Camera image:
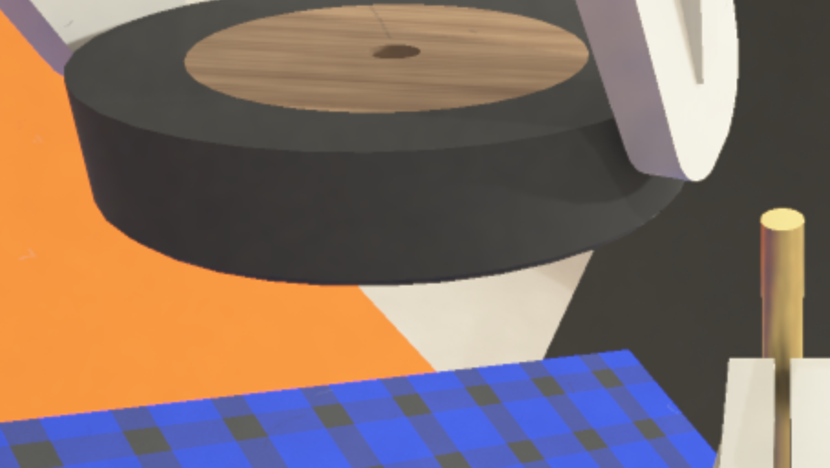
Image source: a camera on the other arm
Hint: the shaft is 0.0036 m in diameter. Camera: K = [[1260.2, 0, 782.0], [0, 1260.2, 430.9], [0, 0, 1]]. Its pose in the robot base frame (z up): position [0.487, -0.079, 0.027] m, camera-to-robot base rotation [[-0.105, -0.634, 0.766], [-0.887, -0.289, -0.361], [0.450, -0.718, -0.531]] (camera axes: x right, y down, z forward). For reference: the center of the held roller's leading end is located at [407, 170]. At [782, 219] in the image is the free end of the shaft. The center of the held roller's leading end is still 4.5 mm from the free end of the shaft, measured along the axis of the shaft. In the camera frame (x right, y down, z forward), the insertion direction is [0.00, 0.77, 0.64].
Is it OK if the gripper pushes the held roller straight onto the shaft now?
Not yet. Swing the held roller's tail end 4 degrees left and 7 degrees toward the camera, pivoting on its leading end. Shift the held roller 30.1 mm right and 5.1 mm toward the camera. Then push it straight on.
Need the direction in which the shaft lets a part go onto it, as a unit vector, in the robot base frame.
[0.00, -0.45, -0.89]
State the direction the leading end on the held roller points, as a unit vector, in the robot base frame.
[-0.13, -0.39, -0.91]
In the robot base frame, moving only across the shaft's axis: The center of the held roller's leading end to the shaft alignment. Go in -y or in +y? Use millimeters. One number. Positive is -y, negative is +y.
27.0
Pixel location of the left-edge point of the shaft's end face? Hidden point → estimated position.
[761, 221]
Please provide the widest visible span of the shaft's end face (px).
43 px
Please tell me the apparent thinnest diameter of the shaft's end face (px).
22 px
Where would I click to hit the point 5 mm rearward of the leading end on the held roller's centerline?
[400, 109]
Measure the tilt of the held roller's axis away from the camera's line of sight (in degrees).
70 degrees
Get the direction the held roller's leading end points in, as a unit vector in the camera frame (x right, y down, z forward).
[-0.05, 0.85, 0.53]
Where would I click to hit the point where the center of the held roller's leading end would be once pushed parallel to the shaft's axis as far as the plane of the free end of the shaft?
[417, 218]
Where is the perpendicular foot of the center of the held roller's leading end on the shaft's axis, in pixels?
[782, 171]
